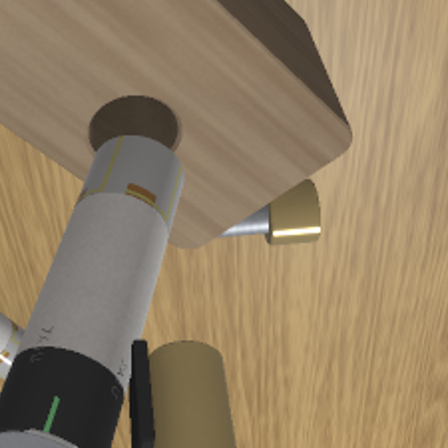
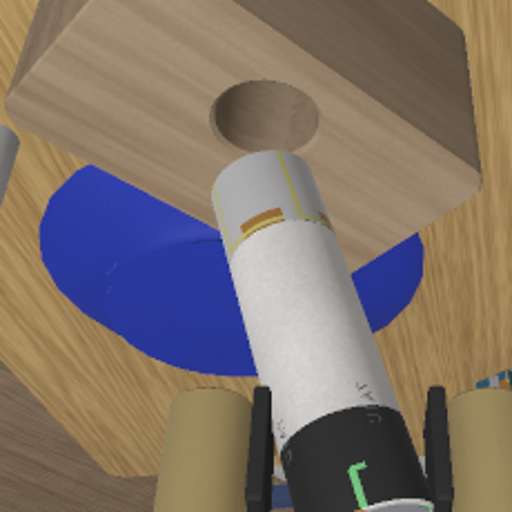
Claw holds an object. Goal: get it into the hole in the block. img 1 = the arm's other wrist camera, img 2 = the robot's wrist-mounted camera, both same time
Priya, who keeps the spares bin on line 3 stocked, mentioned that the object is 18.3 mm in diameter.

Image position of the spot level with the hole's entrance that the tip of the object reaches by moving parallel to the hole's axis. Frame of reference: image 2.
(266, 130)
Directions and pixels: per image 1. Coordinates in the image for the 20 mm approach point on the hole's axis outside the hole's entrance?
(139, 198)
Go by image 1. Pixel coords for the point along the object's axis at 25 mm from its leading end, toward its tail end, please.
(108, 261)
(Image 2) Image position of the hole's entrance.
(266, 122)
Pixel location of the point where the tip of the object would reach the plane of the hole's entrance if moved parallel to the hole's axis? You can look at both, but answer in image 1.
(134, 127)
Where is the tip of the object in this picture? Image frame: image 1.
(138, 170)
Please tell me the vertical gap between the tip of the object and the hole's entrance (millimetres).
14
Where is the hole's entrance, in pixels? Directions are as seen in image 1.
(133, 134)
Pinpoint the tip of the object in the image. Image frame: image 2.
(262, 187)
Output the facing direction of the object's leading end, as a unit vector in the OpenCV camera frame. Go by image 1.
[0.28, -0.68, 0.68]
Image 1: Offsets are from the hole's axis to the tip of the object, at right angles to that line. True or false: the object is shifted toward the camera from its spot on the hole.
True
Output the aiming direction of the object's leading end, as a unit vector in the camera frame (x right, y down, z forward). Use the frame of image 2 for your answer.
[-0.28, -0.73, 0.62]
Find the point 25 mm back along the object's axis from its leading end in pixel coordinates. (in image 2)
(297, 298)
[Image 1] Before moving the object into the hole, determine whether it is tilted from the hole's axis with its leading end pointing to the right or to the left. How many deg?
17° right
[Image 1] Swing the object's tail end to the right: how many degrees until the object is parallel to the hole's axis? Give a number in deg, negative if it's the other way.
17
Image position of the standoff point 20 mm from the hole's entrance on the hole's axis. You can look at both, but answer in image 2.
(259, 206)
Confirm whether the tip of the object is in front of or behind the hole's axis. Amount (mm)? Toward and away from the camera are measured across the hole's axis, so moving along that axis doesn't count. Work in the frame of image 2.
2 mm behind
